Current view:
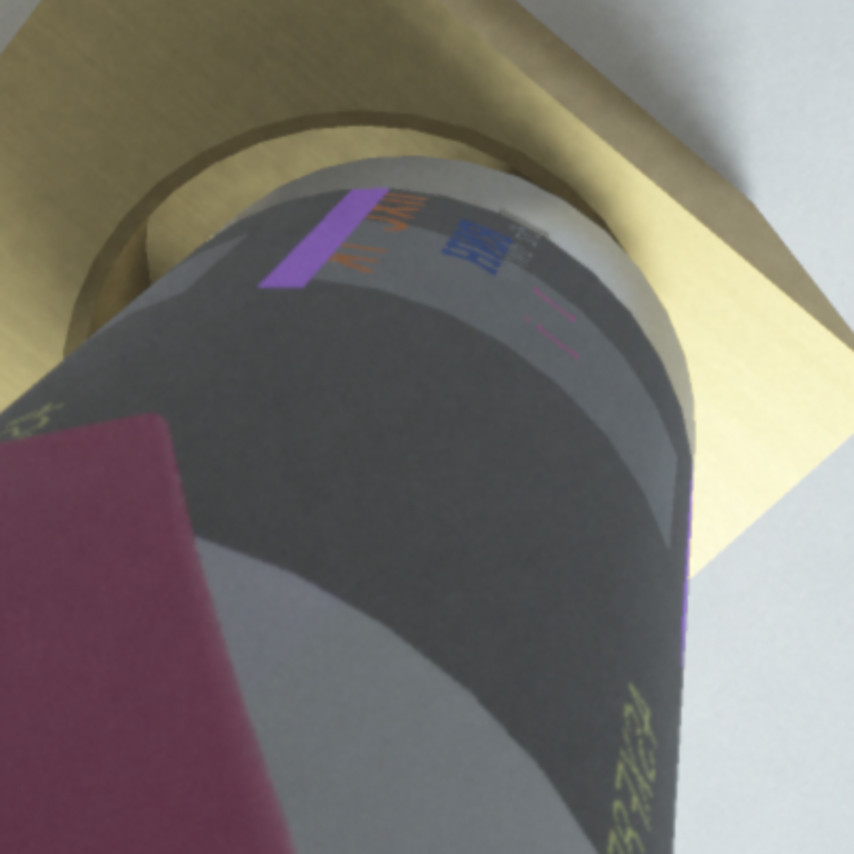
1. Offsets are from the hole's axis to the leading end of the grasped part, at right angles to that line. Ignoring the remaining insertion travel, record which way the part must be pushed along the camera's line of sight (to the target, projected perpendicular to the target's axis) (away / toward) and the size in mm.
Away, 0.9 mm
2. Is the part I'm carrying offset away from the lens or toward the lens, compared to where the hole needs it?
It's offset toward the lens.
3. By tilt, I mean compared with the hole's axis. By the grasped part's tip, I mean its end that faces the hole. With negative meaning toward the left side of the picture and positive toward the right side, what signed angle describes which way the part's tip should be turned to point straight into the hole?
-11°
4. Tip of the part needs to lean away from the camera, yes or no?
No
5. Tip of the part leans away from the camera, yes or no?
Yes
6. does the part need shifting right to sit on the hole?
no
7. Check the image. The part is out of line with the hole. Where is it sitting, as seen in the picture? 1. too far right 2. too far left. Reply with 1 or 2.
1
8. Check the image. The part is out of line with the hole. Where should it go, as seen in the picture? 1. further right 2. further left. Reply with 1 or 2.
2
